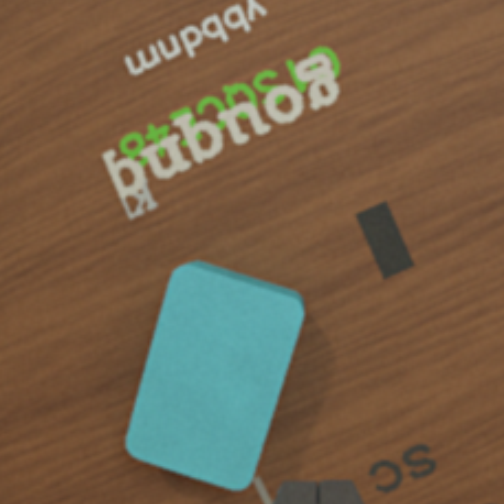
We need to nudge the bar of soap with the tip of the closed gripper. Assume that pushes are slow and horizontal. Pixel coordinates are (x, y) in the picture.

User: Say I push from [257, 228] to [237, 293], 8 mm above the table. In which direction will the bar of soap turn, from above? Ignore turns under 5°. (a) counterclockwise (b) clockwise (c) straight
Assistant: c
